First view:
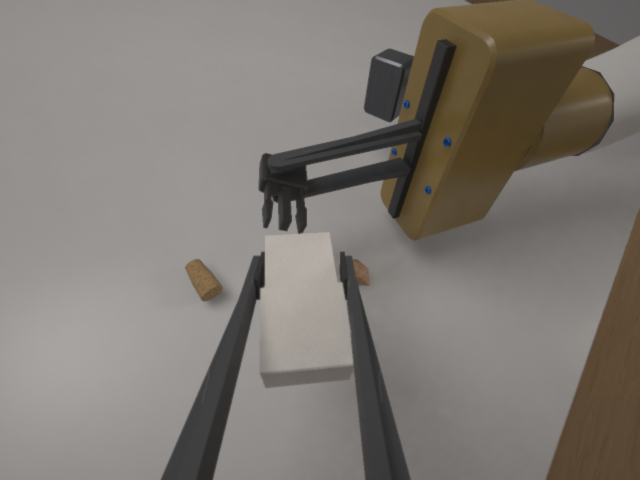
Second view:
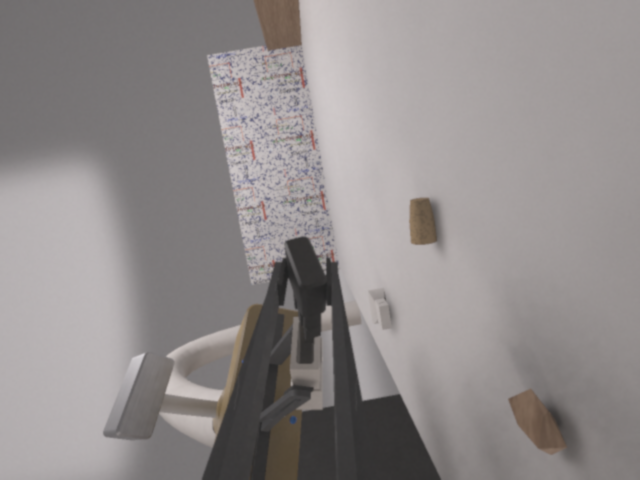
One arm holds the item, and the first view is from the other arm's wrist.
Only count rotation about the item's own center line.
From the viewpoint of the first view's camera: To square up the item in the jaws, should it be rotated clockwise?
No
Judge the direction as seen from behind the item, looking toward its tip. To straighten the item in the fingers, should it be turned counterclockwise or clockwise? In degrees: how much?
20° clockwise
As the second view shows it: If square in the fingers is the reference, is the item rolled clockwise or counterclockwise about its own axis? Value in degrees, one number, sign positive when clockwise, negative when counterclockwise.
-20
